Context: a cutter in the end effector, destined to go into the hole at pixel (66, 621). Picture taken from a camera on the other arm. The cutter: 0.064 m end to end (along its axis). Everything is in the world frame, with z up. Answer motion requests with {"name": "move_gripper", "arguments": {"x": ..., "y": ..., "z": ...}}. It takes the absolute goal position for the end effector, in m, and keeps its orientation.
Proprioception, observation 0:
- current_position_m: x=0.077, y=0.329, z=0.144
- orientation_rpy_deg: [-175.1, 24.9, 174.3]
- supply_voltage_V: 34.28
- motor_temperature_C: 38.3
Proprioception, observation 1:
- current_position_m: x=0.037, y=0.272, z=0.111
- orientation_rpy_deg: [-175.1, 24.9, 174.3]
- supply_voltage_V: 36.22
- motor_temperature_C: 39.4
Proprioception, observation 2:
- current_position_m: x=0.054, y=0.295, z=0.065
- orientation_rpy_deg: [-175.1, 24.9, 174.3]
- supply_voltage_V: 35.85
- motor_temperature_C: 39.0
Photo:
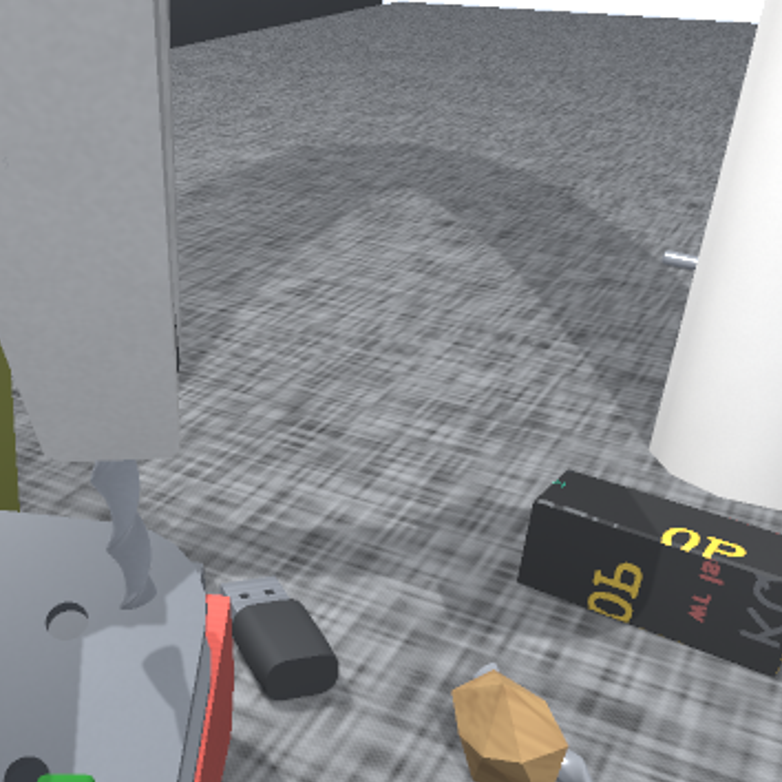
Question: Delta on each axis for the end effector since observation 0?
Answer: x=-0.023, y=-0.034, z=-0.079

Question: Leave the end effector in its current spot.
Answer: {"name": "move_gripper", "arguments": {"x": 0.054, "y": 0.295, "z": 0.065}}

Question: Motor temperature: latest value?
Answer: 39.0 C
